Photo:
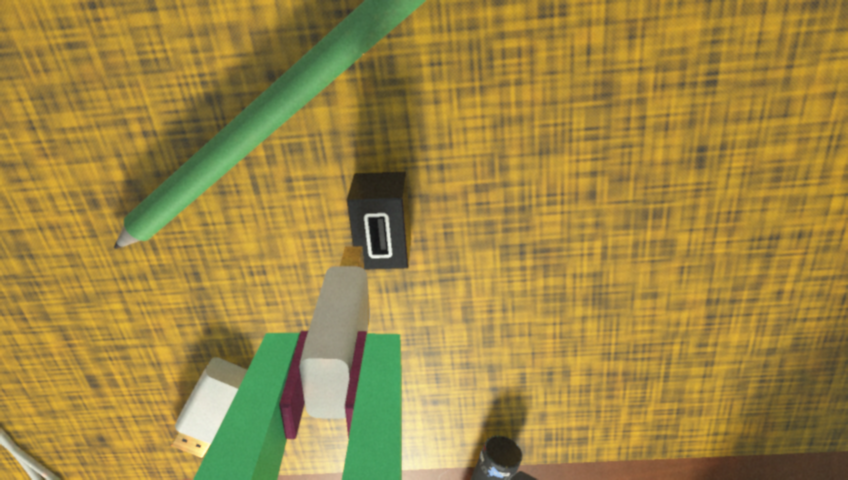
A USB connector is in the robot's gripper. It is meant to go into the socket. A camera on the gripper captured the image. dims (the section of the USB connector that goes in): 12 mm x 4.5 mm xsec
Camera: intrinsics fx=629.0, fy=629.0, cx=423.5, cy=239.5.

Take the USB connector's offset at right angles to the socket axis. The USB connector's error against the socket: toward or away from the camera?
Away
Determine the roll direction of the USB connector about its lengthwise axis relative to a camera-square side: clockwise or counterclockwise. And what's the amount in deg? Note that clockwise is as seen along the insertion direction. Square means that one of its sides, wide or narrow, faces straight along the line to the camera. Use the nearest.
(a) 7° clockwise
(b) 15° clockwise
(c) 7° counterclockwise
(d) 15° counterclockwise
d
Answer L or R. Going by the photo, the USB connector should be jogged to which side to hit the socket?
R
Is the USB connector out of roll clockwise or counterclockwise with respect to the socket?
clockwise
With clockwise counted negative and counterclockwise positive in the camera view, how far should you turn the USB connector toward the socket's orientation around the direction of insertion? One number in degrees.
+3°
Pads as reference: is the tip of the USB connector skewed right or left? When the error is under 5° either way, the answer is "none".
none
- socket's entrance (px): (378, 236)
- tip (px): (355, 265)
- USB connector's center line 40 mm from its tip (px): (329, 377)
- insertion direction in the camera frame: [0.03, -0.53, 0.85]
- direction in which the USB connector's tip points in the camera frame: [0.04, -0.53, 0.85]
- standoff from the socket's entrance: 11.2 mm
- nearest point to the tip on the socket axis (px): (374, 259)
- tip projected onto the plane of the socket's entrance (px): (360, 242)
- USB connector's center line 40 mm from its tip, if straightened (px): (330, 378)
